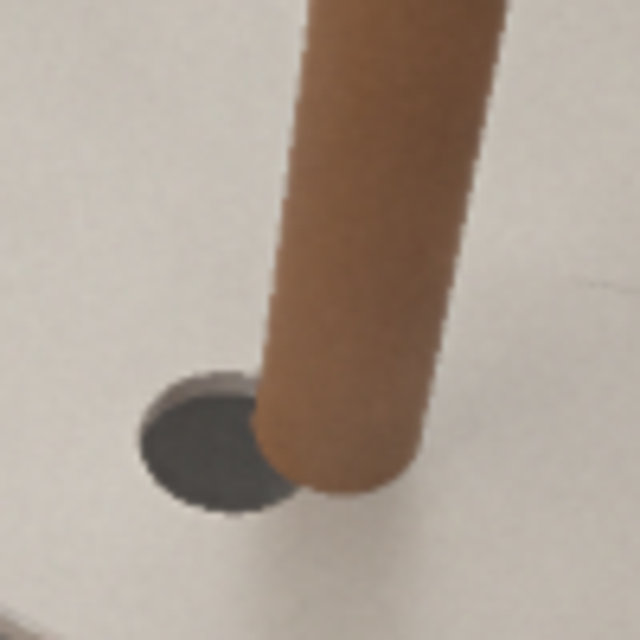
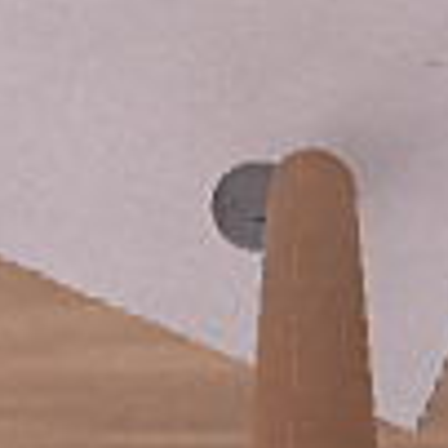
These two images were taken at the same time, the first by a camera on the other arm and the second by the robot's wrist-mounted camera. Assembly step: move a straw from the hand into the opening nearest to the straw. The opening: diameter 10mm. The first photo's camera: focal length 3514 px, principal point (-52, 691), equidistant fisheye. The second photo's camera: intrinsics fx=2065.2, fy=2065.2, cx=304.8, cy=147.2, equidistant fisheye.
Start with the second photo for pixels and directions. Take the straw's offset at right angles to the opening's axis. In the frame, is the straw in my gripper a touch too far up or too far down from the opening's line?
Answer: up
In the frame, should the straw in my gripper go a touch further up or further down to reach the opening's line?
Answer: down
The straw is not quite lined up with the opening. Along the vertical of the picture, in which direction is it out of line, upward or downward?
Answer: Upward
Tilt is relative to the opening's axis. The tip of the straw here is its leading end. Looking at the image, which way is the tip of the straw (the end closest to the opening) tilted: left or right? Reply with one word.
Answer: left
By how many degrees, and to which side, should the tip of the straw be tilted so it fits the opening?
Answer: 2° to the right
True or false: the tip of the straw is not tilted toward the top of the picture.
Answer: False
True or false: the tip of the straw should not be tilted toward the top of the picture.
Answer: True
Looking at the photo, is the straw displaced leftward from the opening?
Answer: No
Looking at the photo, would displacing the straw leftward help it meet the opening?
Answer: Yes
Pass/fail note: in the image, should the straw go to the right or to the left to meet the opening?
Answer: To the left
